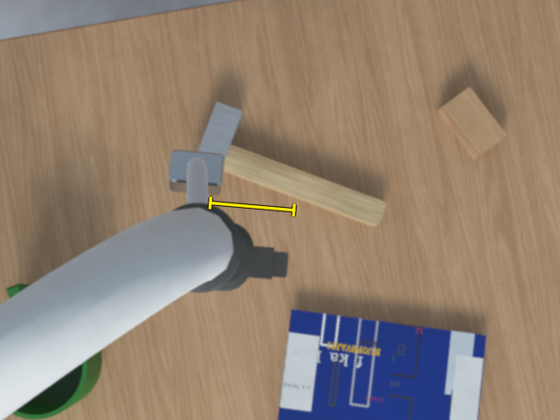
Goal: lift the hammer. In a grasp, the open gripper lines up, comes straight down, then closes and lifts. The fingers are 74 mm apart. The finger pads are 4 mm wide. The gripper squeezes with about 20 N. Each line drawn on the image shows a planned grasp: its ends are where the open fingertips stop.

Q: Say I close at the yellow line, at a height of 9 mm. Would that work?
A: No.
